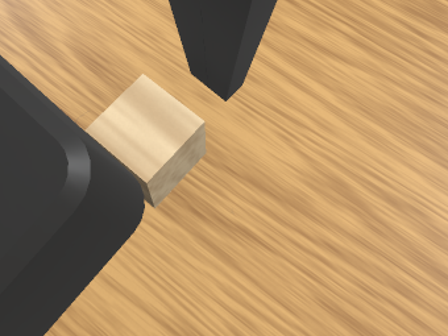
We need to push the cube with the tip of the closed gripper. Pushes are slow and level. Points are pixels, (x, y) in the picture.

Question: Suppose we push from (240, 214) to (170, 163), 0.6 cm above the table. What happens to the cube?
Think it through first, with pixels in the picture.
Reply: In the picture, it goes mostly left.
The center of mass is at (149, 142). Projected to the push's height, it's at (151, 149).
The push's line passes through the center of mass.
Pushing left, through the center of mass, slides it with almost no turn.
Answer: It slides along with almost no turn.
